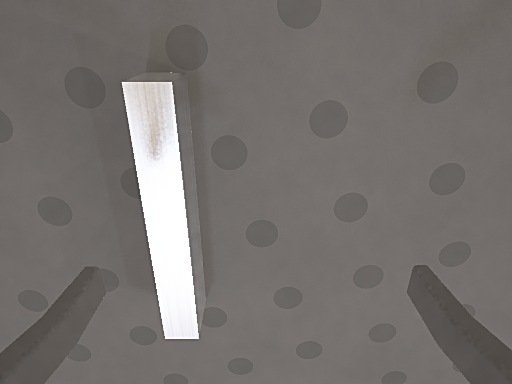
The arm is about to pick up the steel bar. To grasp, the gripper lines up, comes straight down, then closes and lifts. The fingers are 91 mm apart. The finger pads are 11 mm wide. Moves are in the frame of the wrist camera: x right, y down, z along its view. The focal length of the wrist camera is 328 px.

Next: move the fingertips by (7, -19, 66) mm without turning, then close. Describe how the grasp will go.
A finger hits the steel bar on the way in.
